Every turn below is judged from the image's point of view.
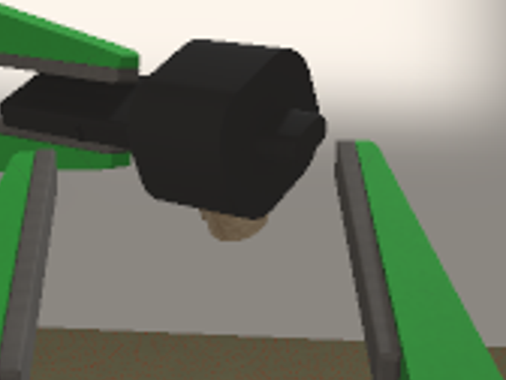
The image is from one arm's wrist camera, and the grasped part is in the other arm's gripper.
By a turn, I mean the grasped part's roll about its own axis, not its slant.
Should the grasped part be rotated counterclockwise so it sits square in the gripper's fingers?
no
